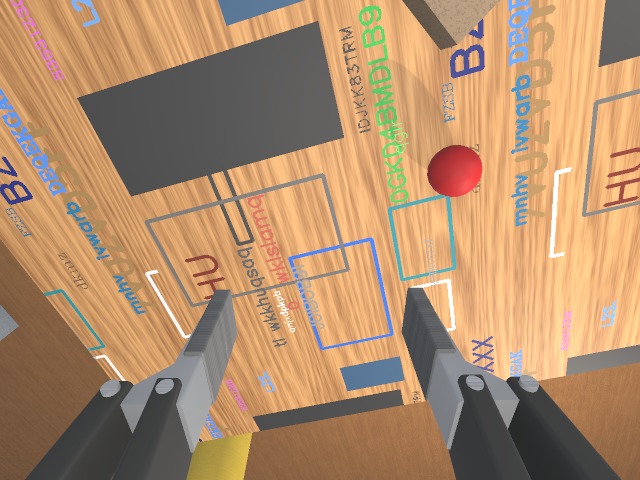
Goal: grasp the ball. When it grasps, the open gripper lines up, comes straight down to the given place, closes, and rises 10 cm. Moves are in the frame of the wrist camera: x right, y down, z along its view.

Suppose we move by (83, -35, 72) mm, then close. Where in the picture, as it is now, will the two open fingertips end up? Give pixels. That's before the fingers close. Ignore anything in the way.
(389, 235) and (500, 234)

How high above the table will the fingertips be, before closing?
32 mm

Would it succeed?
No.

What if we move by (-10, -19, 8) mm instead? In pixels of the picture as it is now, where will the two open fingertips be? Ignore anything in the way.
(218, 266) and (377, 265)

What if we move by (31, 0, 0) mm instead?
(304, 312) and (474, 310)

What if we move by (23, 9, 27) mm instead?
(293, 318) and (435, 317)

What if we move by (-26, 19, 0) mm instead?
(174, 356) and (343, 354)

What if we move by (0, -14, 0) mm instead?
(234, 280) and (404, 278)

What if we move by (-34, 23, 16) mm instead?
(172, 352) and (324, 351)

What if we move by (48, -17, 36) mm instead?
(338, 265) and (472, 264)

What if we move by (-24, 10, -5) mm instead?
(174, 338) and (350, 336)
